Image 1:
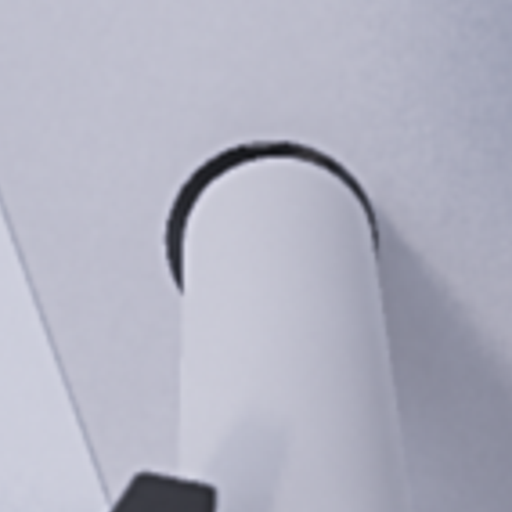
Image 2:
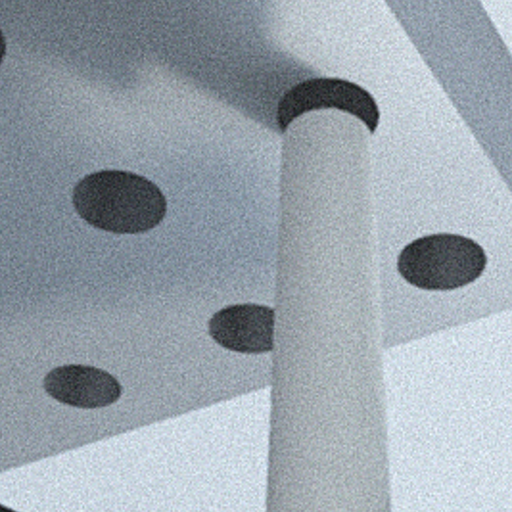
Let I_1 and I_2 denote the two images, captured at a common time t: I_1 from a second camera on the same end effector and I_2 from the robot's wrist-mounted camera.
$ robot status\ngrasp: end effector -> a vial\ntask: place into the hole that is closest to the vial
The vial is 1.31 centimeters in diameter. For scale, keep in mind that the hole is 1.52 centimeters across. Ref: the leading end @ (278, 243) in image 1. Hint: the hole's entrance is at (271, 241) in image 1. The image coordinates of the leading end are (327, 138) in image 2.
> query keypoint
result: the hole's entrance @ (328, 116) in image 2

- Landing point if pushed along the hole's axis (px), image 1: (276, 227)
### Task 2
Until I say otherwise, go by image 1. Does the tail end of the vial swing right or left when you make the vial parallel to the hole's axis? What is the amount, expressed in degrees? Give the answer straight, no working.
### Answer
1° right
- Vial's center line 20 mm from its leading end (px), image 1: (284, 347)
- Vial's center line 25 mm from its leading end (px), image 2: (327, 275)
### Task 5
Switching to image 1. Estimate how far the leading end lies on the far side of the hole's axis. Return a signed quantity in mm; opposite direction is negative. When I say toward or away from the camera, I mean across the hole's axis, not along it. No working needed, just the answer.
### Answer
-1
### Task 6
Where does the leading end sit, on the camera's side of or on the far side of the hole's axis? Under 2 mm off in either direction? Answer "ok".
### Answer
ok
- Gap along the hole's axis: 3 mm
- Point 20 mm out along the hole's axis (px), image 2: (326, 219)
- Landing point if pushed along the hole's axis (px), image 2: (327, 122)
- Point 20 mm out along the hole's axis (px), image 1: (280, 344)
